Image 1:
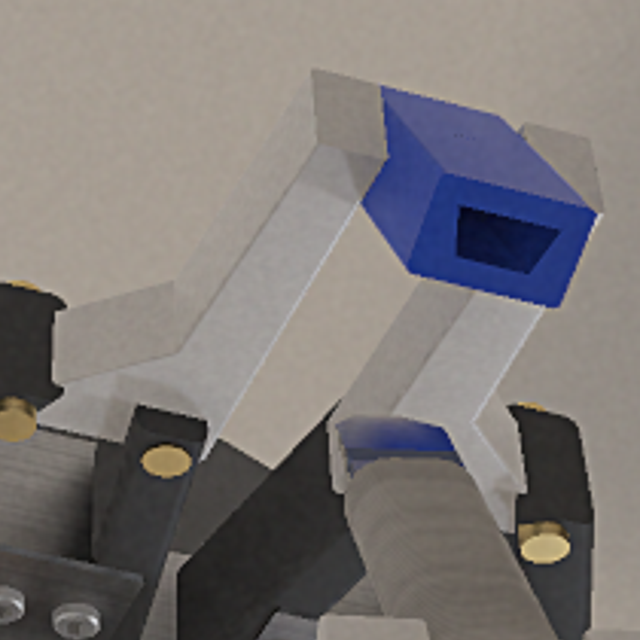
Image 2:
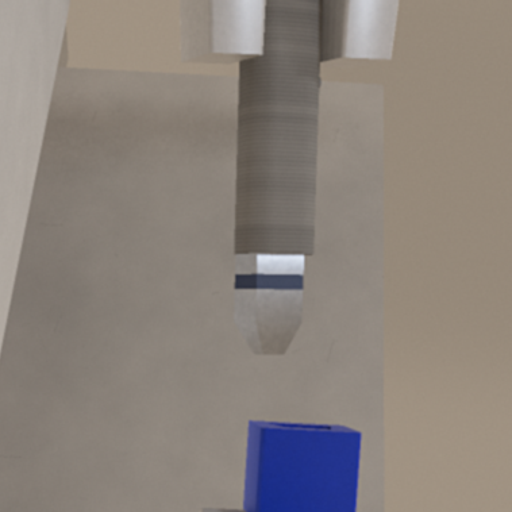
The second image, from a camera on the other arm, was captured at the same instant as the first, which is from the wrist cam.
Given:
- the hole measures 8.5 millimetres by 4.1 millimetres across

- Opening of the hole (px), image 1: [501, 241]
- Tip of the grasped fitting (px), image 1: [376, 425]
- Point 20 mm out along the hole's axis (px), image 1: [589, 346]
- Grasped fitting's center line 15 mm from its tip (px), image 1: [421, 523]
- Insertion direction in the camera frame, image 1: [-0.03, -0.35, 0.94]
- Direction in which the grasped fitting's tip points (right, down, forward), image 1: [0.01, -0.36, 0.93]
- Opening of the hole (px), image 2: [303, 426]
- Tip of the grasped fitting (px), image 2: [270, 354]
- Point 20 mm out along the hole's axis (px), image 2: [313, 274]
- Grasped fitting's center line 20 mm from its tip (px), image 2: [275, 182]
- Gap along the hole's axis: 9.6 mm
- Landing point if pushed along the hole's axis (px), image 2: [265, 435]
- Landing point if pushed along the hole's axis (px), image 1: [345, 371]
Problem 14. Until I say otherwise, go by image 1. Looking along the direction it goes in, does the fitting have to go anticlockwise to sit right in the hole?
No
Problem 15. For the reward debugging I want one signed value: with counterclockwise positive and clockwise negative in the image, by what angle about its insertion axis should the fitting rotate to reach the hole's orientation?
-13.1°
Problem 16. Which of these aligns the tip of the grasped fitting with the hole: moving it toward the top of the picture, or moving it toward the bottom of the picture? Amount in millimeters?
10.8 mm up
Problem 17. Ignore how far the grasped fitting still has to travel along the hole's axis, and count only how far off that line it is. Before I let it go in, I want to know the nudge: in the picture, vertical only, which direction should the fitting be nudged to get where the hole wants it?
Up
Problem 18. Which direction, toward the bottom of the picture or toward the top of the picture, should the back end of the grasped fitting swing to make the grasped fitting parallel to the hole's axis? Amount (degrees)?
0.5° up
